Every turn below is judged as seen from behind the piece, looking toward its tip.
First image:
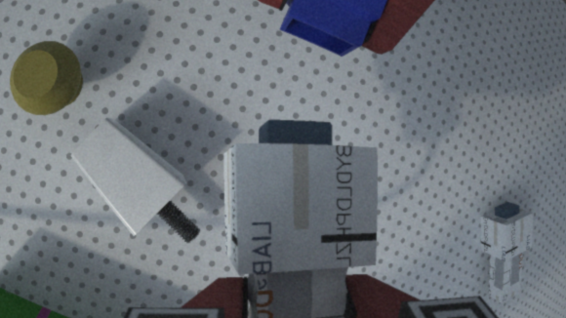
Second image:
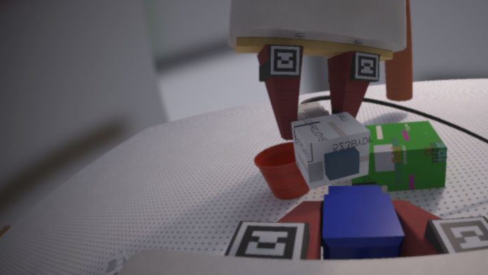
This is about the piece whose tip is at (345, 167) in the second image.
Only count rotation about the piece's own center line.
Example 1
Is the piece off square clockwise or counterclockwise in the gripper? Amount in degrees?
Clockwise, 10 degrees
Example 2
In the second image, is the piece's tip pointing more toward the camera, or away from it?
Toward
